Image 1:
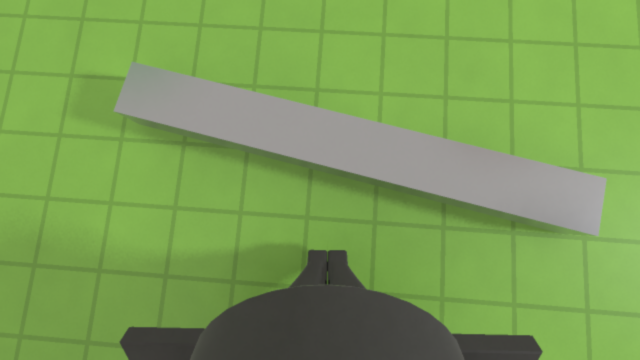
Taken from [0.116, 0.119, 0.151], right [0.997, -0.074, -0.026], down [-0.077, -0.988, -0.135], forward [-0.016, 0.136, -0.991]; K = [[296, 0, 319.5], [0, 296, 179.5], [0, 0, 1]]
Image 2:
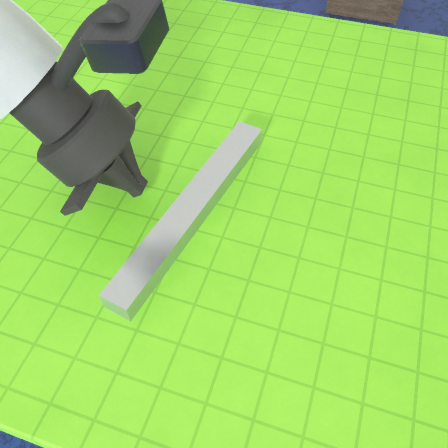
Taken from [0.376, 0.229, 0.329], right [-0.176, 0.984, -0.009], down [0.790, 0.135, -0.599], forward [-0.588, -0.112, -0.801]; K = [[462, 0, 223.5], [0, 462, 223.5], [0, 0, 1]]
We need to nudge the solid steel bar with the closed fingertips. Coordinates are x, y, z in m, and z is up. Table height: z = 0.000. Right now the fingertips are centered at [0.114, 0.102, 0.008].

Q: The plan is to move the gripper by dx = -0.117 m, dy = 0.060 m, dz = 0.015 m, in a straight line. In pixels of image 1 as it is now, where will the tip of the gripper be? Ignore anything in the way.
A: [60, 146]

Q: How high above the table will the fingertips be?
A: 0.023 m

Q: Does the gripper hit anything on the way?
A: No.

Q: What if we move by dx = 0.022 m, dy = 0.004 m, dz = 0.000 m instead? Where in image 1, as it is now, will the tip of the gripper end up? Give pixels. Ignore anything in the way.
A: [372, 246]
